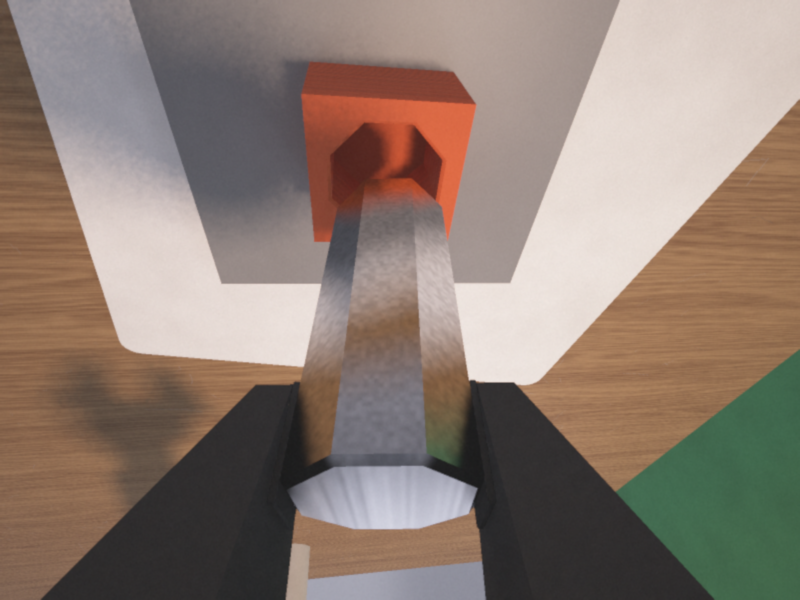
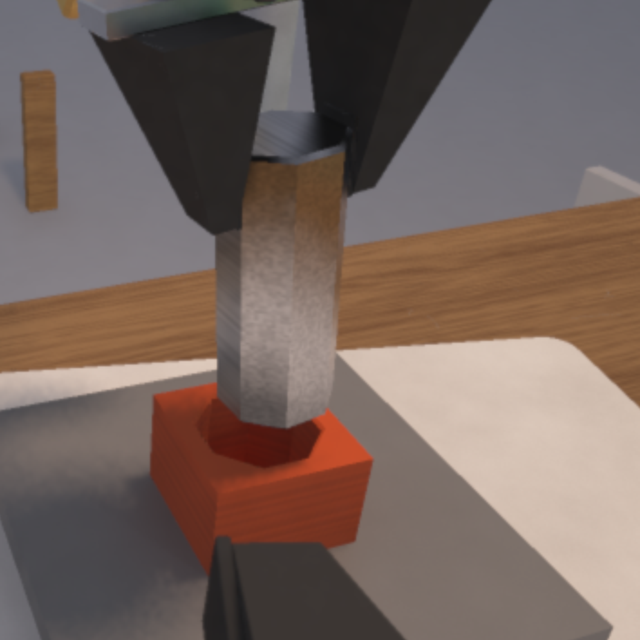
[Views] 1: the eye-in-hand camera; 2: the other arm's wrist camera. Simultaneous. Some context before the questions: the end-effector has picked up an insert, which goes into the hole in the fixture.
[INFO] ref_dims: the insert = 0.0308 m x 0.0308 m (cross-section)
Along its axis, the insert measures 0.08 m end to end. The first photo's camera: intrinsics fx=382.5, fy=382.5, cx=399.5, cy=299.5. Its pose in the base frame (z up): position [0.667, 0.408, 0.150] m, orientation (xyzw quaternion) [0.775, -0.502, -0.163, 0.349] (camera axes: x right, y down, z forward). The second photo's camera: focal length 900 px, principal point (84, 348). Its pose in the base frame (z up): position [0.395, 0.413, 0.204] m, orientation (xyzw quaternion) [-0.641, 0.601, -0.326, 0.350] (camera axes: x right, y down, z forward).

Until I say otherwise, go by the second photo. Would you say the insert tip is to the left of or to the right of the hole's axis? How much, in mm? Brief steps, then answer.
Tip at (274, 394), hole at (258, 425)
Gap along the axis ≈ 15.4 mm
Pushed straight in, it lands at (268, 436)
Its miss has a component of 12.3 px to the right
Scale that way ≈ 3.38 px/mm
Offset = 12.3 / 3.38 = 3.6 mm
Answer: Right, 3.6 mm
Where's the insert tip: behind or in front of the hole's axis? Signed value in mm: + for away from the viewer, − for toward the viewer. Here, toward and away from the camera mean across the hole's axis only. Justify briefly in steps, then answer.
The second photo: tip at (274, 394), hole at (258, 425)
The first photo: tip at (390, 223), hole at (386, 181)
Let g be the gap along the axis, d the offset away from the second photo's camera, and s the offset to the right in the second photo
s ≈ 3.6 mm
In the second photo it looks 9.3 mm out along the axis: 0.8 g + 0.6 d = 9.3
In the first photo it looks 12.6 mm out along the axis: 0.47 g - 0.65 d + 0.6 s = 12.6
Solving: g = 15.3 mm, d = -5.0 mm
Answer: -5.0
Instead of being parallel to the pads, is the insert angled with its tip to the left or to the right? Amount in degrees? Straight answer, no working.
0 degrees
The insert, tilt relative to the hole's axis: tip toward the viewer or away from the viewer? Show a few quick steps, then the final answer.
Tip at (274, 394)
50 mm back along its center line: (279, 241)
If it were straight, that would be at (296, 238)
The difference has a component of 4.1 px toward the viewer
At about 1.68 px/mm, that's 4.1 / 1.68 = 2.4 mm
Its tail end leans asin(2.4 / 50) = 3° that way, so its tip points away from the viewer
Answer: Away
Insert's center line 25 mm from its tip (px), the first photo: (389, 277)
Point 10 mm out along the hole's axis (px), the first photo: (388, 196)
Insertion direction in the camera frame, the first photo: [-0.10, -0.70, 0.70]
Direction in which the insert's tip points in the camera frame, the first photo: [0.00, -0.70, 0.71]
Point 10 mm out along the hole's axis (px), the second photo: (261, 398)
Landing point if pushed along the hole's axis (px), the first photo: (386, 197)
